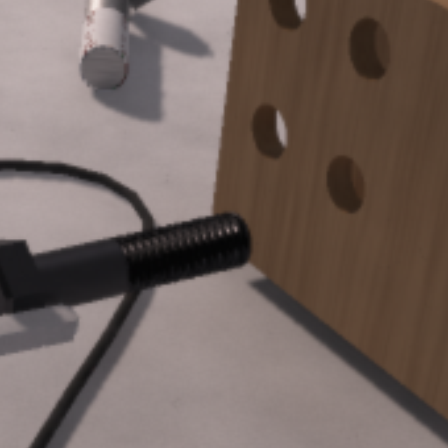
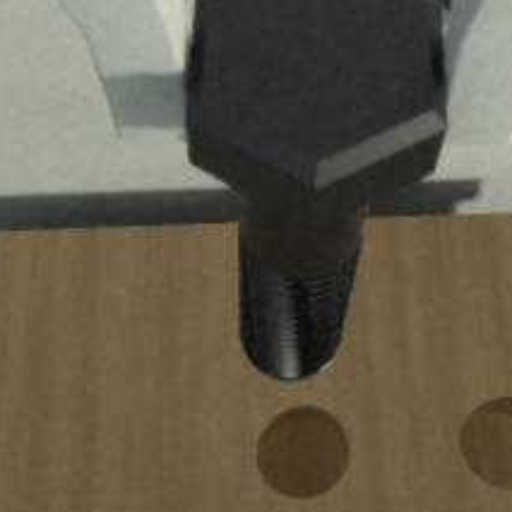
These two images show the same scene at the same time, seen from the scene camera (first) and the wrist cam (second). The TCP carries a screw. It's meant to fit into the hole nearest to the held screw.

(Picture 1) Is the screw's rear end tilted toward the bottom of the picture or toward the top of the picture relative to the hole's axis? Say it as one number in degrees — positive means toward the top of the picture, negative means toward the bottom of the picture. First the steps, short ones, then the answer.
Tip at [237, 238]
50 mm back along its center line: [21, 287]
If it were straight, that would be at [27, 294]
The difference has a component of 7.7 px toward the top of the picture
At about 5.23 px/mm, that's 7.7 / 5.23 = 1.5 mm
Its rear end leans asin(1.5 / 50) = 2° that way, so its tip points toward the bottom of the picture
So: +2
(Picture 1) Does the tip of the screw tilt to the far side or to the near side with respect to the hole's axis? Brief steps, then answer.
Tip at [237, 238]
50 mm back along its center line: [21, 287]
If it were straight, that would be at [27, 294]
The difference has a component of 3.8 px to the far side
At about 2.26 px/mm, that's 3.8 / 2.26 = 1.7 mm
Its rear end leans asin(1.7 / 50) = 2° that way, so its tip points to the near side
So: Near side
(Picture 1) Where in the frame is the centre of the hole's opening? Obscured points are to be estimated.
[345, 184]
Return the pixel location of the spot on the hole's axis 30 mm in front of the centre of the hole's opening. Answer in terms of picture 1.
[232, 213]
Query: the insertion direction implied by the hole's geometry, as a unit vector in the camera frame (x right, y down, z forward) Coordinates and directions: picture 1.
[0.84, -0.28, 0.47]
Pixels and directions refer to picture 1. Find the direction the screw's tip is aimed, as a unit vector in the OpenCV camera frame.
[0.86, -0.25, 0.45]
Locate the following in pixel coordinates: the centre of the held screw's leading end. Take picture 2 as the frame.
[290, 334]
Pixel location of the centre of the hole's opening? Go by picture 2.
[302, 450]
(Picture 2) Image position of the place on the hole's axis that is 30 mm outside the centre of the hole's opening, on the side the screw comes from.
[302, 377]
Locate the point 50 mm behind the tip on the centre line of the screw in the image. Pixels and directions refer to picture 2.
[313, 106]
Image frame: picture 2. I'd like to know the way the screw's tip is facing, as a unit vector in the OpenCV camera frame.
[-0.06, 0.50, 0.87]
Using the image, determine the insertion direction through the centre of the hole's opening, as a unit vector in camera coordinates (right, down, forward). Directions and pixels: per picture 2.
[-0.01, 0.50, 0.87]
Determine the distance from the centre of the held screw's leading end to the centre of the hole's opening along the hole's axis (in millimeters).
28.8 mm
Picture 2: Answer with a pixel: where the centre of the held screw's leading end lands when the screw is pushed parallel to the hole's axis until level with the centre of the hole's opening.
[292, 409]
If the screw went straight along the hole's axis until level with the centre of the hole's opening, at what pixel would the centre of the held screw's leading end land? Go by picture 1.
[344, 210]
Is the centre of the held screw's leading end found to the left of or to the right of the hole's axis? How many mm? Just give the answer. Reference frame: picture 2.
Left, 1.3 mm
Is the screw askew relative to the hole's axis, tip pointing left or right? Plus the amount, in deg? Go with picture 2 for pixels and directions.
Left, 3°
